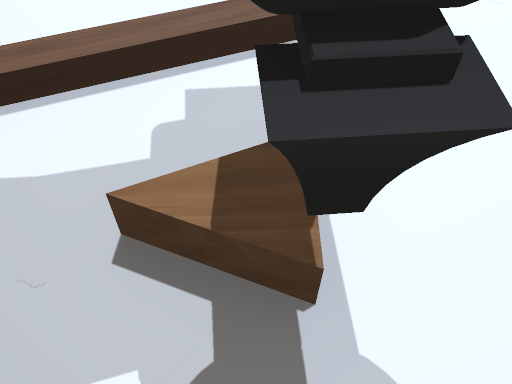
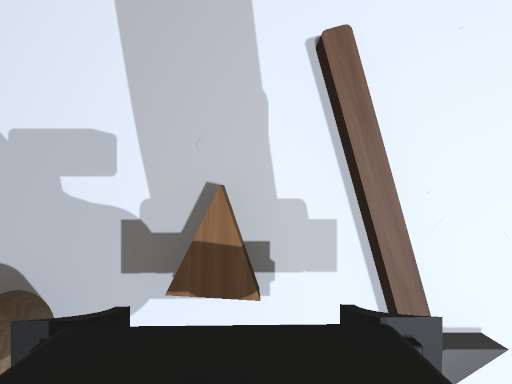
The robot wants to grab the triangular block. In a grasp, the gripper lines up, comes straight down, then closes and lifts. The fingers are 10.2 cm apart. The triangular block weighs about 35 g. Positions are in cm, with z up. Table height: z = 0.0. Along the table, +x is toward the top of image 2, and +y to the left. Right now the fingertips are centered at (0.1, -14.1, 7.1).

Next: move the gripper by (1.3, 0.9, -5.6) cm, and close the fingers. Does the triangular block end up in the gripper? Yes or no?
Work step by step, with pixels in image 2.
Open fingertips: (149, 263) and (301, 262)
Their height above the table: 1.5 cm
Way in: clear.
The fingers overlap it by 1.1 cm from their tips.
Width at the pads: 5.0 cm
Once gripped, the pads press on it about 25° from head-on.
Weight: about 35 g
Center of mass: (217, 255), 0.4 cm horizontally from the middle of where it's gripped
The pads can hold that.
Answer: Yes

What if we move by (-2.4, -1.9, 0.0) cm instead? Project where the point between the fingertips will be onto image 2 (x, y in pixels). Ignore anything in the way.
(273, 366)

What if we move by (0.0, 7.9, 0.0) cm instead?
(71, 319)

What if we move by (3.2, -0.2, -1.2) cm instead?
(240, 248)

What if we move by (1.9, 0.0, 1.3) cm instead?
(234, 287)

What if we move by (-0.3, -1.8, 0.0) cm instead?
(272, 323)

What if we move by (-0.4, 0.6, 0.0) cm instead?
(223, 326)

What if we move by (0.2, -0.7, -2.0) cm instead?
(250, 299)
